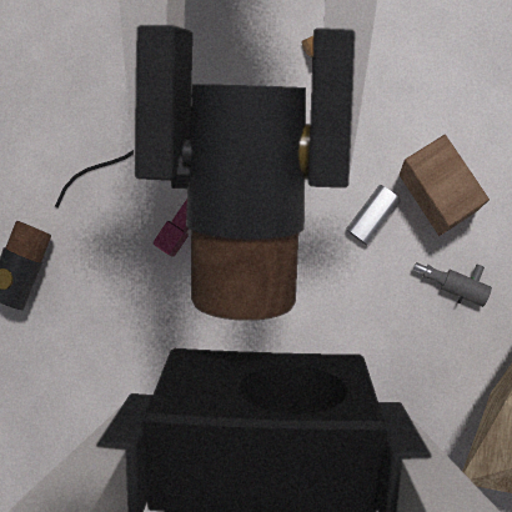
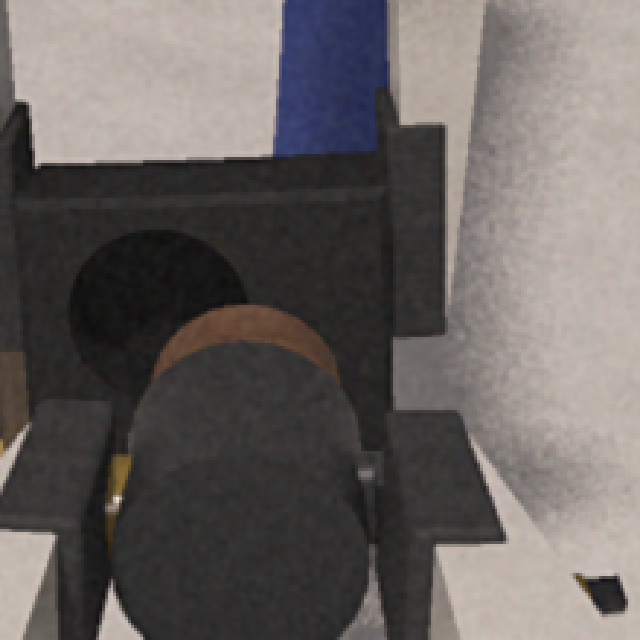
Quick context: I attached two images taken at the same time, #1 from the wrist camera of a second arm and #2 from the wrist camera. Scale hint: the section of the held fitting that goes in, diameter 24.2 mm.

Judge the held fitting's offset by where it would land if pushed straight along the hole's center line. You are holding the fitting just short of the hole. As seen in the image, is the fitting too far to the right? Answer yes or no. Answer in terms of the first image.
No

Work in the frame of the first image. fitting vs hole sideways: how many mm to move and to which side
12.3 mm, right

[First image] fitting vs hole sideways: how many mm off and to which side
12.3 mm, left

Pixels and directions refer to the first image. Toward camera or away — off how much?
4.4 mm away from the camera.
